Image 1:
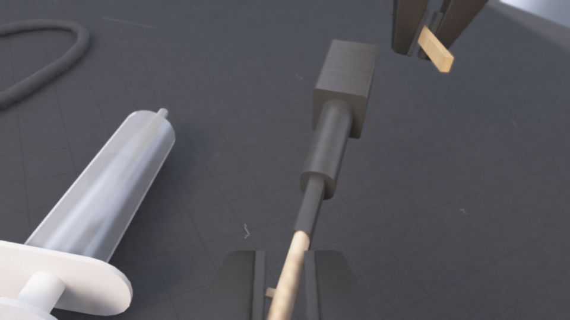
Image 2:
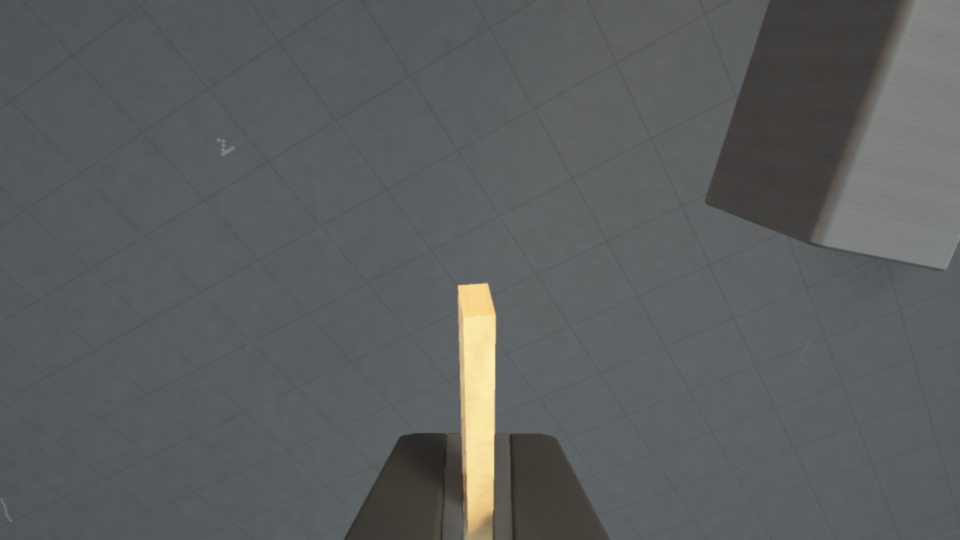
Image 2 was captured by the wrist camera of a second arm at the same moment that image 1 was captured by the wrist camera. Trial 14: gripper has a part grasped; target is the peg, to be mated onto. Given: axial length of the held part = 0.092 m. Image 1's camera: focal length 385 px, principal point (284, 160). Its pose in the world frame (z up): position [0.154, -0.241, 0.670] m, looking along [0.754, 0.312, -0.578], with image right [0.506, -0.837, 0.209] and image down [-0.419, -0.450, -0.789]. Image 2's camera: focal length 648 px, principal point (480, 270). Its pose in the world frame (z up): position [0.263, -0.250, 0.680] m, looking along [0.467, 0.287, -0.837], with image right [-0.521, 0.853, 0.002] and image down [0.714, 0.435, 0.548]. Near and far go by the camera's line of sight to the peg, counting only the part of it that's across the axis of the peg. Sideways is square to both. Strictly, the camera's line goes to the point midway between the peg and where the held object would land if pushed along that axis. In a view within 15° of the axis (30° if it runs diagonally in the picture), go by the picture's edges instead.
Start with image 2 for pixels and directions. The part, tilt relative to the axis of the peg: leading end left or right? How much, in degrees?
left, 8°
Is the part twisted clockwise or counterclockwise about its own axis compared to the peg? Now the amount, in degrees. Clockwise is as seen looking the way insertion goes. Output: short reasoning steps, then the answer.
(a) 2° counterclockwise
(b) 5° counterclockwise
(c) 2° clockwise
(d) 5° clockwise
Across its leading end, its midline runs from (750, 222) to (873, 246)
Matched to the peg, that would run from (746, 220) to (878, 248)
So it's rolled about 5° counterclockwise
So: b
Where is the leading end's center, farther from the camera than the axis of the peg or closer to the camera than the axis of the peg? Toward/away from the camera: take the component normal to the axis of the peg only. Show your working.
Image 2: leading end at (813, 234), peg at (476, 299)
Image 1: leading end at (352, 64), peg at (447, 64)
Let g be the gap along the axis, d the offset away from image 2's camera, and s the offset to the right in image 2
s ≈ 29.6 mm
In image 2 it looks 5.9 mm out along the axis: 0.82 g + 0.54 d - 0.17 s = 5.9
In image 1 it looks -21.5 mm across the axis (right is positive): -0.97 d - 0.26 s = -21.5
Solving: g = 4.0 mm, d = 14.2 mm
So: farther
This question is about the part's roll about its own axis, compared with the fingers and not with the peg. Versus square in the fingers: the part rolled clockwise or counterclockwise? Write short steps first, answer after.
Across its leading end, its midline runs from (750, 222) to (873, 246)
Square in the fingers, that would run from (748, 221) to (875, 247)
So it's rolled about 2° counterclockwise
So: counterclockwise
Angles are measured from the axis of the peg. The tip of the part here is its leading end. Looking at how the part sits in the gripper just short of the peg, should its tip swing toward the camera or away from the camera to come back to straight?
Its tip should swing 20° away from the camera.
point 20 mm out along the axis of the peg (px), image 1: (469, 92)
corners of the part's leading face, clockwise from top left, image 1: (331, 38), (379, 44), (371, 88), (328, 81)
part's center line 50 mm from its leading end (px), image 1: (317, 184)
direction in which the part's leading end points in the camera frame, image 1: [0.28, -0.75, 0.60]
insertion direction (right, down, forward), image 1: [0.00, -0.61, 0.79]
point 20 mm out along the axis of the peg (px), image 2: (474, 83)
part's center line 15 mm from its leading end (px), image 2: (873, 76)
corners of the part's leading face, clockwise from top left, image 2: (699, 202), (811, 225), (951, 274), (816, 247)
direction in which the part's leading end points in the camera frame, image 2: [-0.22, 0.94, 0.26]
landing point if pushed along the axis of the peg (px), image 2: (803, 269)
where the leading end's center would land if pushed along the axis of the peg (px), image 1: (350, 59)
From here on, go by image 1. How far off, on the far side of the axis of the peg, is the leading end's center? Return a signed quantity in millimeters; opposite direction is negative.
-20.9
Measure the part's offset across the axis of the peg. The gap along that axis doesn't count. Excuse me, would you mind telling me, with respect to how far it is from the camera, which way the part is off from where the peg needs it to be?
Too near the camera
